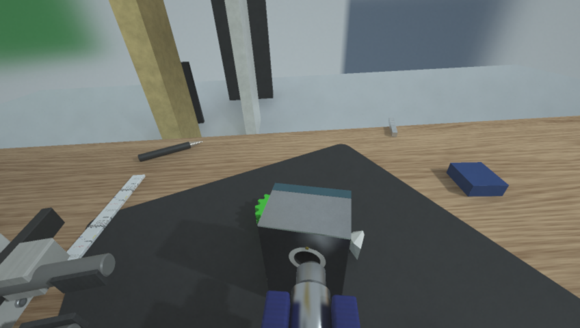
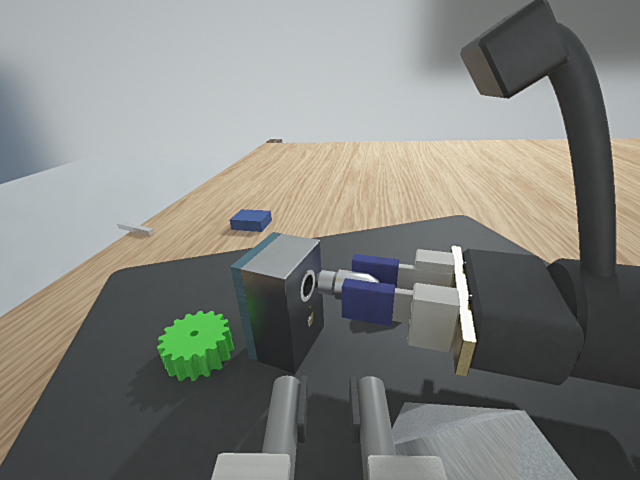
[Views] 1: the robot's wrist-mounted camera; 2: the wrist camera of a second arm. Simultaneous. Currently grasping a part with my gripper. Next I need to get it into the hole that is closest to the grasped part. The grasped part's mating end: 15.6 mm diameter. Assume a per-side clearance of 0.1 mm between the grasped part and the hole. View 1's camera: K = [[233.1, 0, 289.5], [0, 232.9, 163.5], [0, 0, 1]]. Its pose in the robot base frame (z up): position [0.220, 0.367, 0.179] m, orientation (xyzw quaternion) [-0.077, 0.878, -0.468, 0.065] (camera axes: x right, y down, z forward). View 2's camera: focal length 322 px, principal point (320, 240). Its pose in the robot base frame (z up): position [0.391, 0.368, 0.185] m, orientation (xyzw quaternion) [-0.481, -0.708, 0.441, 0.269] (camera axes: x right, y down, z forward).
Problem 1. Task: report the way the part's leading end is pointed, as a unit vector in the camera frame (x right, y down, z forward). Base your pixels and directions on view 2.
[-0.96, -0.11, 0.27]
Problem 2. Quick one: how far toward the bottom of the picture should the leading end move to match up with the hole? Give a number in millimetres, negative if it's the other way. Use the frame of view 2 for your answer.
4
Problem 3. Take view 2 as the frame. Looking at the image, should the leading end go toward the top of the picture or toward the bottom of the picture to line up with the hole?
Down
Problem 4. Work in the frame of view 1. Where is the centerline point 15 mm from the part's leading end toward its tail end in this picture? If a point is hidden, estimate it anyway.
(310, 294)
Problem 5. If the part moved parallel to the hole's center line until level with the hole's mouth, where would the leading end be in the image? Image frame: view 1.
(312, 257)
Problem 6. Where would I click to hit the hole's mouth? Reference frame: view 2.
(308, 285)
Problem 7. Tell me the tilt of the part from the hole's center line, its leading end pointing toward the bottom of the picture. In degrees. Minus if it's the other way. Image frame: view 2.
4
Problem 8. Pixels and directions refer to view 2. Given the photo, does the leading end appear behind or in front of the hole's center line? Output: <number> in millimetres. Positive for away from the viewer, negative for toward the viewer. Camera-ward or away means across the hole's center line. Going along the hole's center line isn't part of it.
1
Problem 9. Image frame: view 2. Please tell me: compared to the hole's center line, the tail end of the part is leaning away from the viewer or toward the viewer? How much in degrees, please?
Away, 6°
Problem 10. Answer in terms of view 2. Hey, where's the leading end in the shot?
(317, 281)
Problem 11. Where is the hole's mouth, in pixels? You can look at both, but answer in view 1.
(307, 259)
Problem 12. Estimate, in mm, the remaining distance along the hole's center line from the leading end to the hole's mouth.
6 mm
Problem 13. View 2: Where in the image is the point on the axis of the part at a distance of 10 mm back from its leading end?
(332, 283)
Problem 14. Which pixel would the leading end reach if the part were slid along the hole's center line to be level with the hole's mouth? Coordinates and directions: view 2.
(309, 279)
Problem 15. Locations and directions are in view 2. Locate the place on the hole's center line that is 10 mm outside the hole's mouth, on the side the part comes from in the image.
(321, 288)
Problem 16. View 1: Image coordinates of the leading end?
(311, 266)
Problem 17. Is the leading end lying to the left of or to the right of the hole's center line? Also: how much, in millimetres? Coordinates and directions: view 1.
Right, 3 mm
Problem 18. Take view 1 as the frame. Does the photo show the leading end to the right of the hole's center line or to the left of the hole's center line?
Right
